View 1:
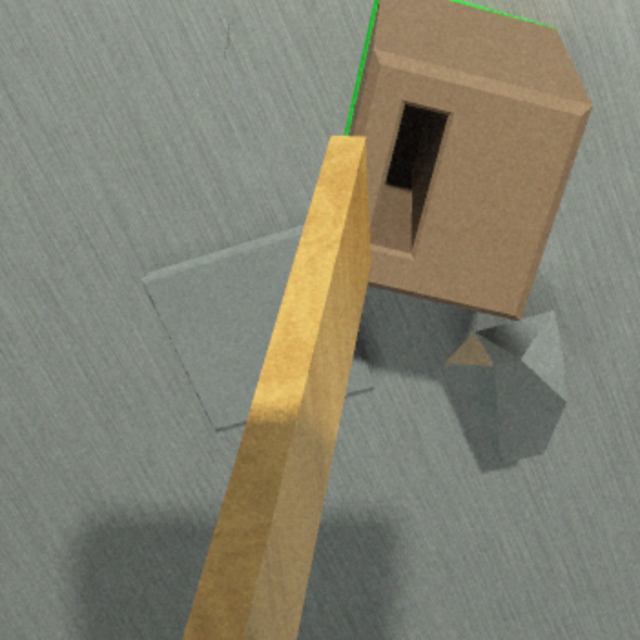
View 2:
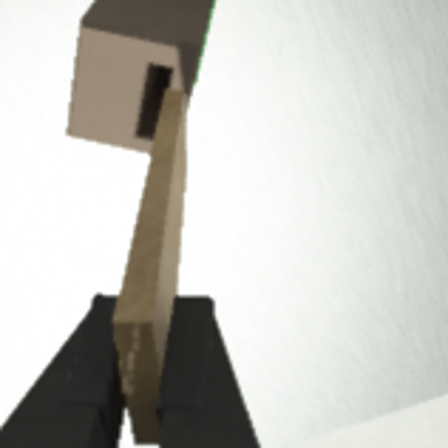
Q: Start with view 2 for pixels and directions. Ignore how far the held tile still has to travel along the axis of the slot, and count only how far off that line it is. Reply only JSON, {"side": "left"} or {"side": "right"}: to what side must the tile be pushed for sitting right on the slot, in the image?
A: {"side": "left"}

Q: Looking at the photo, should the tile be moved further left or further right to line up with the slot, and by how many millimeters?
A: Further left, 8 mm

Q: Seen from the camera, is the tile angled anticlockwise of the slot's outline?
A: Yes

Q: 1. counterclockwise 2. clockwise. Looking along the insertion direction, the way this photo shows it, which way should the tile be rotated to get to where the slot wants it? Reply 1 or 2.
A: 2

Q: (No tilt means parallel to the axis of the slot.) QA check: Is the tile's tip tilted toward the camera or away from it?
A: The tip is tilted 11° away from the camera.
